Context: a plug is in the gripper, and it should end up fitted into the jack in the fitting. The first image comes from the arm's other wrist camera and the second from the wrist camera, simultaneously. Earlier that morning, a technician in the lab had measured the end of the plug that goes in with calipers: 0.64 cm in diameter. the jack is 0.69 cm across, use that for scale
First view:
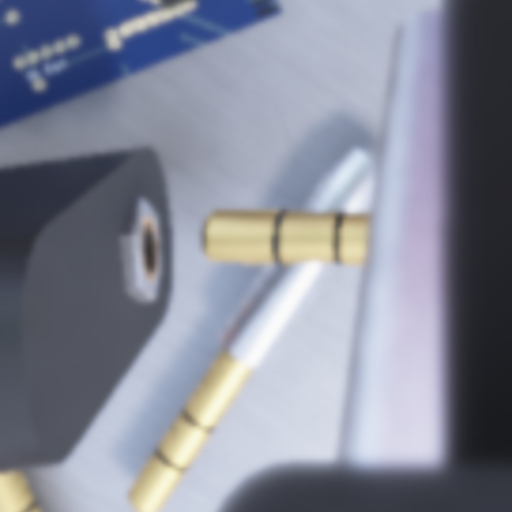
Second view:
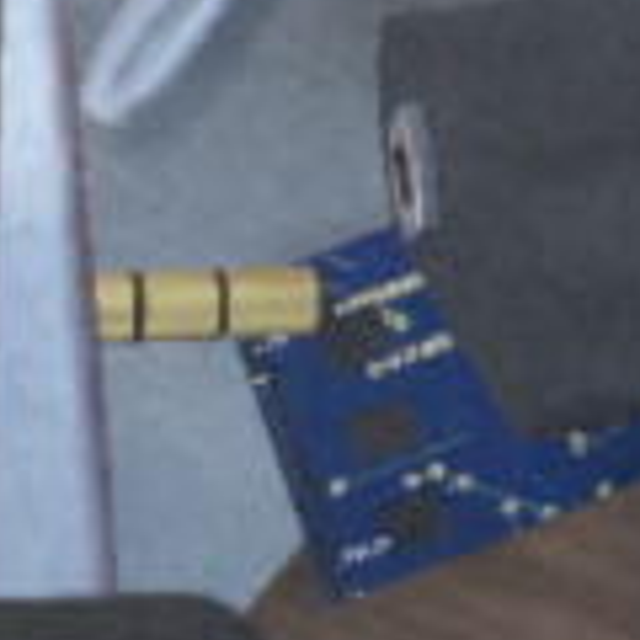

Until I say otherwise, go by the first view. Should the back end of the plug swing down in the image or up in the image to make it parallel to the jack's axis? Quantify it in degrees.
up, 9°
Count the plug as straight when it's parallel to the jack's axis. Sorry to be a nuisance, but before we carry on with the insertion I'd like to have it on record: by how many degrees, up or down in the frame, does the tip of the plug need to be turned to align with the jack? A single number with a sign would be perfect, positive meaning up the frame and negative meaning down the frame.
-9°
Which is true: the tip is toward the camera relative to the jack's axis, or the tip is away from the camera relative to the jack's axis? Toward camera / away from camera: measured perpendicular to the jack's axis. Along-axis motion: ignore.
toward
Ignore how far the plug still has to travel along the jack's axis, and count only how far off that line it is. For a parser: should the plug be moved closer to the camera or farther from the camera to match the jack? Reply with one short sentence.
It should be moved farther from the camera.
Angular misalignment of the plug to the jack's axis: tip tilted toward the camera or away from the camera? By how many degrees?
away, 5°
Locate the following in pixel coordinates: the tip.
(207, 235)
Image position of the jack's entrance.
(149, 248)
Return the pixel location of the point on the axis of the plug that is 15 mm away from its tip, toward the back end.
(325, 237)
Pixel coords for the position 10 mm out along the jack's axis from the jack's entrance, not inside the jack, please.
(223, 237)
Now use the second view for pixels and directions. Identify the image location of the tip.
(317, 299)
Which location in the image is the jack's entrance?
(402, 174)
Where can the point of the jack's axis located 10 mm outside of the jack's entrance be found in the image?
(303, 188)
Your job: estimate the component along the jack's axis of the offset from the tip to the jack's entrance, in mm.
11.7 mm
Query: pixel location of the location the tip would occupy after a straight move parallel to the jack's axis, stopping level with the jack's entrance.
(444, 281)
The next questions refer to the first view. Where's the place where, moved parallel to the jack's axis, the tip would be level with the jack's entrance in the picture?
(111, 249)
